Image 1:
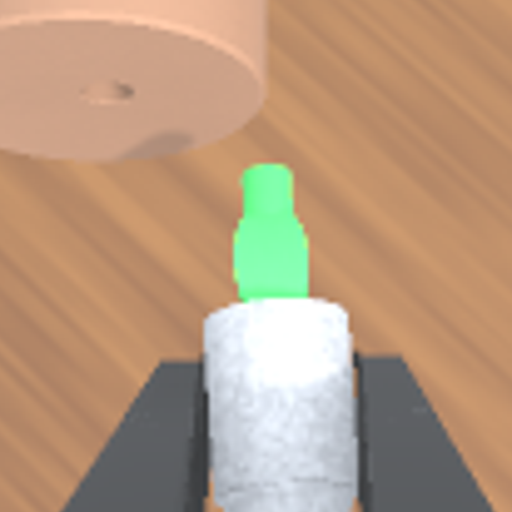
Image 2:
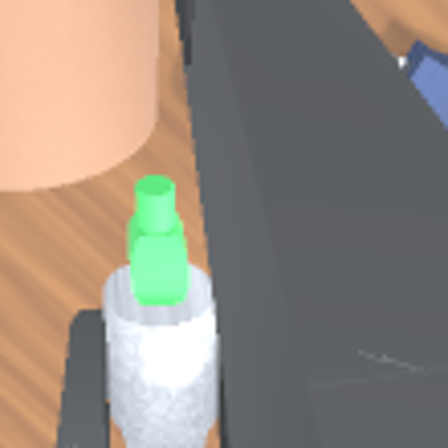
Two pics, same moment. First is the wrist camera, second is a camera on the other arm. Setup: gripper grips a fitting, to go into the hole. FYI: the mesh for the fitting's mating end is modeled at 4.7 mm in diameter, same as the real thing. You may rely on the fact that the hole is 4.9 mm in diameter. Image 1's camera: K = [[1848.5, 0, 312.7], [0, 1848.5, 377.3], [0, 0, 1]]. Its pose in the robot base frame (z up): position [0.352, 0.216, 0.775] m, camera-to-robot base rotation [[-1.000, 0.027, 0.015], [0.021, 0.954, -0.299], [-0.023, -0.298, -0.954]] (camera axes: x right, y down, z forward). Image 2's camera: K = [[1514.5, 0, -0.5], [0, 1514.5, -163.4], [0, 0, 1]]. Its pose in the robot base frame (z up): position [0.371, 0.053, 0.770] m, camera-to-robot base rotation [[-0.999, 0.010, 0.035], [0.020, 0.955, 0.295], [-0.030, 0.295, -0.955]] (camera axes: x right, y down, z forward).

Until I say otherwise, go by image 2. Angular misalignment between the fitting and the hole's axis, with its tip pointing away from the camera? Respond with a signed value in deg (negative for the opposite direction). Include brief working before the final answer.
Tip at (155, 185)
30 mm back along its center line: (163, 396)
If it were straight, that would be at (151, 396)
The difference has a component of 0.0 px farther from the camera
At about 5.49 px/mm, that's 0.0 / 5.49 = 0.0 mm
Its tail end leans asin(0.0 / 30) = 0° that way
Answer: 0
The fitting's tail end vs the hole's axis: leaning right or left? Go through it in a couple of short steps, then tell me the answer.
Tip at (155, 185)
30 mm back along its center line: (163, 396)
If it were straight, that would be at (151, 396)
The difference has a component of 11.6 px right
At about 8.12 px/mm, that's 11.6 / 8.12 = 1.4 mm
Its tail end leans asin(1.4 / 30) = 3° that way, so its tip points left
Answer: right
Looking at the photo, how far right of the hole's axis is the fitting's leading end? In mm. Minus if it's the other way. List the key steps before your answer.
Tip at (155, 185), hole at (23, 116)
Gap along the axis ≈ 9.0 mm
Pushed straight in, it lands at (156, 117)
Its miss has a component of 132.7 px right
Scale that way ≈ 8.67 px/mm
Offset = 132.7 / 8.67 = 15.3 mm
Answer: 15.3
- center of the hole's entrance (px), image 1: (107, 93)
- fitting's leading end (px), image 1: (265, 173)
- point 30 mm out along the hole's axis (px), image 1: (105, 391)
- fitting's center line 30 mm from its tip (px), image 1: (286, 480)
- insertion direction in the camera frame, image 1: [-0.02, -0.96, 0.26]
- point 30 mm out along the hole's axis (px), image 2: (27, 332)
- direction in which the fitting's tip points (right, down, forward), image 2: [-0.07, -0.94, -0.33]
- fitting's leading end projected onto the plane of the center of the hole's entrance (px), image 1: (264, 86)
